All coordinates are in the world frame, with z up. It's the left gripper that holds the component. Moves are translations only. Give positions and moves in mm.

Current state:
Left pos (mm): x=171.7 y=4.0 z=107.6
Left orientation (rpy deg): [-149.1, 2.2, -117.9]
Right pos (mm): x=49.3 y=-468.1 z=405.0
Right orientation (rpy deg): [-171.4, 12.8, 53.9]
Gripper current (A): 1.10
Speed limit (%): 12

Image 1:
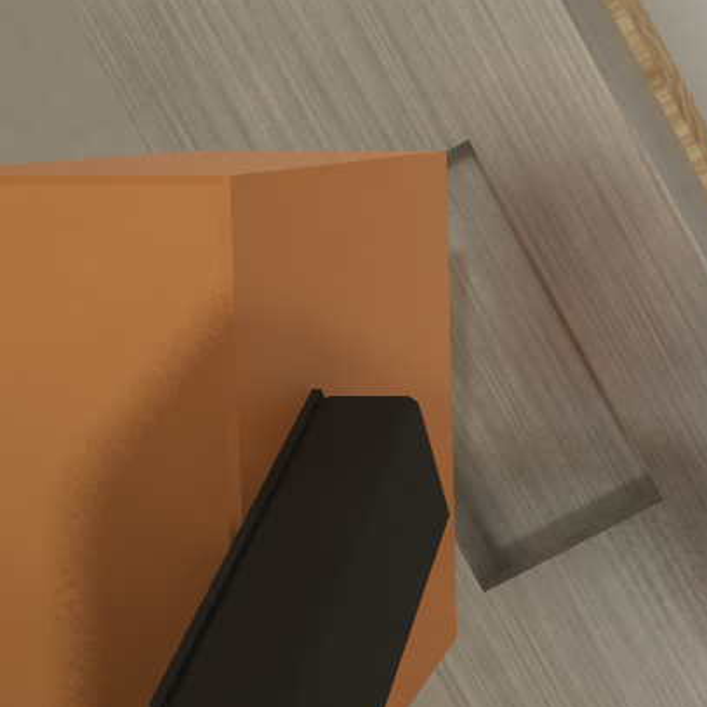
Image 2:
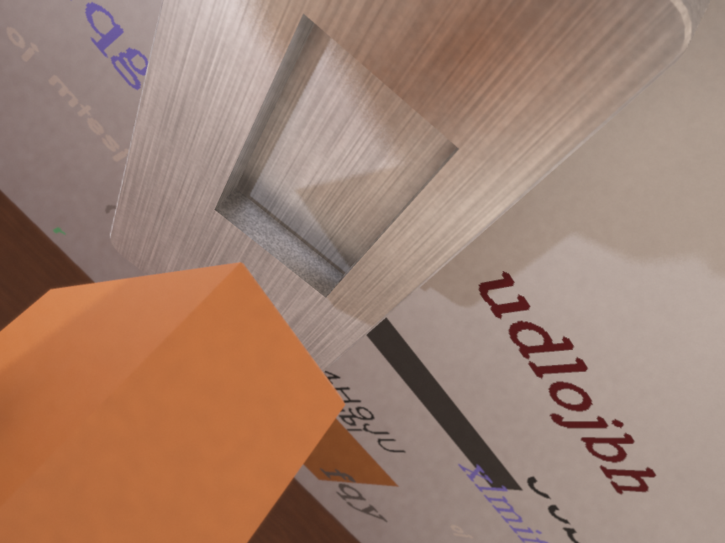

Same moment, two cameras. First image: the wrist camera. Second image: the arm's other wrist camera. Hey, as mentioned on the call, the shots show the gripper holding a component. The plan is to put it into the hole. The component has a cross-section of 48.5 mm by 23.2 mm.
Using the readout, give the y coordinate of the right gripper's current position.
-468.1

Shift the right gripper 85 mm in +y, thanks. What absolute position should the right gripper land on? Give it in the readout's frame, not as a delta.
x=49.3 y=-383.1 z=405.0
